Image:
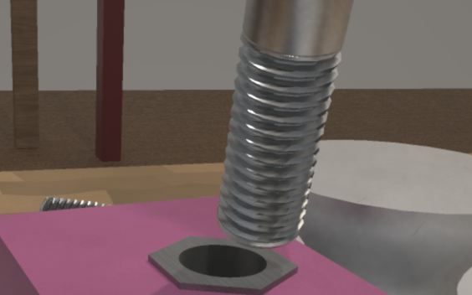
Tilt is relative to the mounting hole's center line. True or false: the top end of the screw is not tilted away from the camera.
True
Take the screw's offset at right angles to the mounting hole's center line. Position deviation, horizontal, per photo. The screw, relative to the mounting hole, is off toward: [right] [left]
Right
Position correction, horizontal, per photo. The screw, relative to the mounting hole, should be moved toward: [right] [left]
Left
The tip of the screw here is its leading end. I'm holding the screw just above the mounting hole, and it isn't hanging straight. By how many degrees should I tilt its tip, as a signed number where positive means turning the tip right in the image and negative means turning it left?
4°
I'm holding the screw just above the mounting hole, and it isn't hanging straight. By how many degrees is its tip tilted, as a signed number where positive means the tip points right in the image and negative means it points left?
-4°
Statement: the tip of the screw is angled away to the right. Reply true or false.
false
